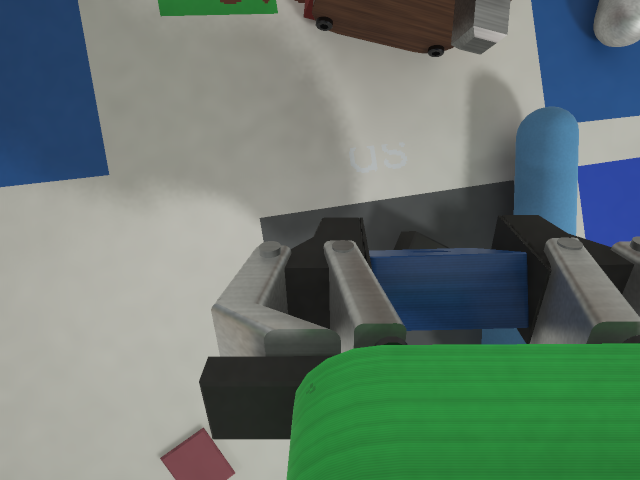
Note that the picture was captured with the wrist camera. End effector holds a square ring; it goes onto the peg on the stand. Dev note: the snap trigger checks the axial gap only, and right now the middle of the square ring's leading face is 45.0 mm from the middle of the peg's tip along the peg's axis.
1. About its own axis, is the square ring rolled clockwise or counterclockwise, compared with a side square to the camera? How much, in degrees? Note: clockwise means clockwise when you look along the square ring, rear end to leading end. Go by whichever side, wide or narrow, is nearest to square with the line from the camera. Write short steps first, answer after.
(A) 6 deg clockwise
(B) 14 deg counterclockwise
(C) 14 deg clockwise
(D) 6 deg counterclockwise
Across its leading end, its midline runs from (362, 253) to (496, 249)
Square to the camera, that would run from (363, 252) to (501, 250)
So it's rolled about 14° clockwise
Final answer: C
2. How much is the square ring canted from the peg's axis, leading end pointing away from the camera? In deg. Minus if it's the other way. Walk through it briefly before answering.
If it were straight, the square ring would be seen about 89° from end-on
It's seen about 93° from end-on
Its rear end leans 93 - 89 = 4° away from the camera, so its leading end points toward the camera
Final answer: -4
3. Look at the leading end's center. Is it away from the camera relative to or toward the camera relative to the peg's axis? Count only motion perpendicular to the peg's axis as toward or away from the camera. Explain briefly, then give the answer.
Leading end at (429, 251), peg at (477, 46)
Gap along the axis ≈ 45.0 mm
Pushed straight on, it lands at (445, 78)
Its miss has a component of 31.0 px away from the camera
Scale that way ≈ 2.03 px/mm
Offset = 31.0 / 2.03 = 15.3 mm
Final answer: away
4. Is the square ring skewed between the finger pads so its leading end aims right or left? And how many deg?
left, 1 deg
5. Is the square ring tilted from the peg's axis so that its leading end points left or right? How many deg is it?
left, 6 deg
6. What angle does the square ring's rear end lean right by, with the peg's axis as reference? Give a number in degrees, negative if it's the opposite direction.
+6
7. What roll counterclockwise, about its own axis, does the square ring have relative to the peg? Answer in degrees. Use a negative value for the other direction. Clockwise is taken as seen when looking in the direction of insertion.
+15
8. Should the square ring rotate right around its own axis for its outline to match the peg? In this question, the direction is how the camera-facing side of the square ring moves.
yes
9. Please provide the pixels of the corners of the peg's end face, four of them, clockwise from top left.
(459, 49), (474, 36), (497, 42), (480, 54)
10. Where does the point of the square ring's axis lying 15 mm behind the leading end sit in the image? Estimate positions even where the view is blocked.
(430, 309)
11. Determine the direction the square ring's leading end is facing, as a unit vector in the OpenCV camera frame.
[-0.03, -1.00, -0.01]
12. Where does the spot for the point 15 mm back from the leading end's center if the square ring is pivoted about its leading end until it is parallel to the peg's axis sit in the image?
(423, 309)
